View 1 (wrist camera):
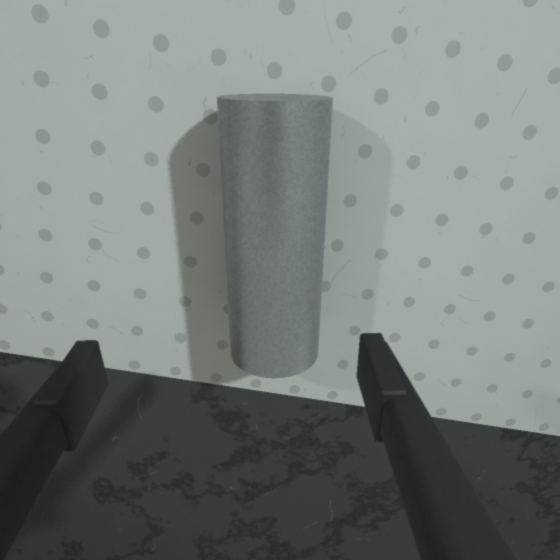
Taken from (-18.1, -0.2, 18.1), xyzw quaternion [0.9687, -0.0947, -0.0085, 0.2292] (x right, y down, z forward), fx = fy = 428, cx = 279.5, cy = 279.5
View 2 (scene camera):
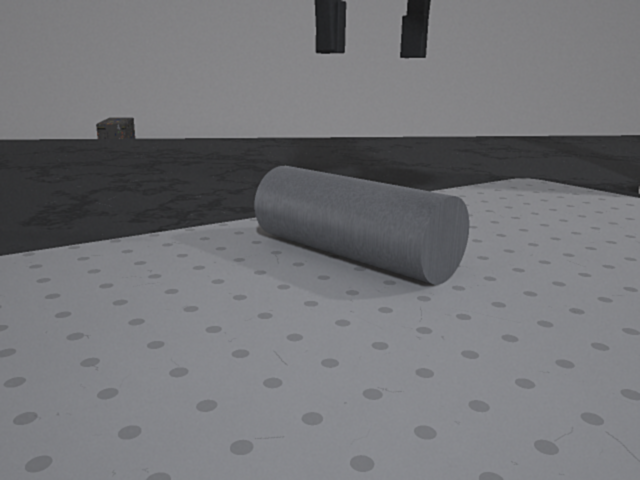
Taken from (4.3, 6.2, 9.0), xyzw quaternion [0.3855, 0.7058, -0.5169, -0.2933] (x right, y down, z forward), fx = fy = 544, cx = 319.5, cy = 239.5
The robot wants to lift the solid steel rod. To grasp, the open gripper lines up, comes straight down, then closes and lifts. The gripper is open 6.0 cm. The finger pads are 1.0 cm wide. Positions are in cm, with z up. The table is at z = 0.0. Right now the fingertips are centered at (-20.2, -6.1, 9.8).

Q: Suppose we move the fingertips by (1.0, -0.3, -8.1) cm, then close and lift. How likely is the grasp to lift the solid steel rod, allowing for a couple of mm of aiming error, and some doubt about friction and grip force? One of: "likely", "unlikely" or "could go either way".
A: likely
